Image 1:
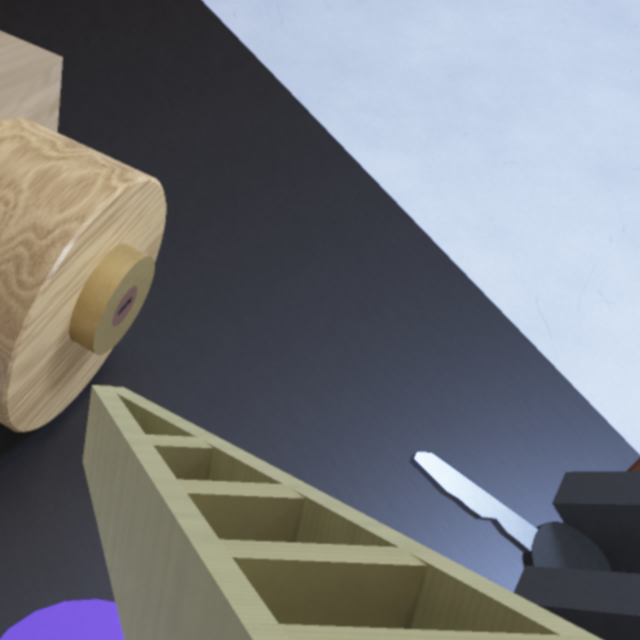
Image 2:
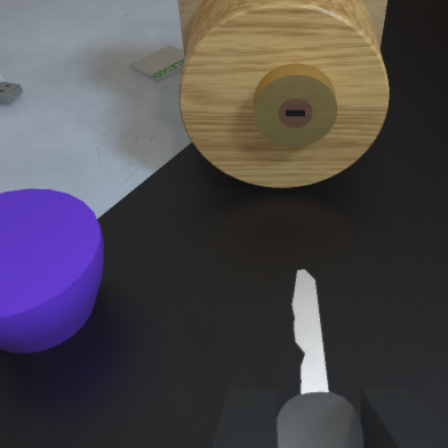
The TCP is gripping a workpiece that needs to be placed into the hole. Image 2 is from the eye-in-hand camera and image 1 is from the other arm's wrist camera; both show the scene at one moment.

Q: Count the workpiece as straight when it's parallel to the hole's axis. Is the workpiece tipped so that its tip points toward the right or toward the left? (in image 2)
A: Its tip points toward the left.
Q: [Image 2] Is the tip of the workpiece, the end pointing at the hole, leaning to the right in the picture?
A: No
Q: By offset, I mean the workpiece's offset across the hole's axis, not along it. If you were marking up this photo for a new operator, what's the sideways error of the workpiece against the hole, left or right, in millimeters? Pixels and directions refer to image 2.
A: Left, 1.2 mm
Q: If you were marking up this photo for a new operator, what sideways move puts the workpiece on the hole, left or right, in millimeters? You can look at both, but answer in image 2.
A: Right, 1.2 mm
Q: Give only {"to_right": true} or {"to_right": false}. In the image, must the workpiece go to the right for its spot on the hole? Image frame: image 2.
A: {"to_right": true}
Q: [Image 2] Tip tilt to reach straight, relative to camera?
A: 18° away from the camera.
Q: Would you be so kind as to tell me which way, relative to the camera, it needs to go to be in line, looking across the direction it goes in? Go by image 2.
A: Away from the camera
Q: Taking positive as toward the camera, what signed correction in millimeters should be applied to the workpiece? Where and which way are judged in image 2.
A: -3.4 mm
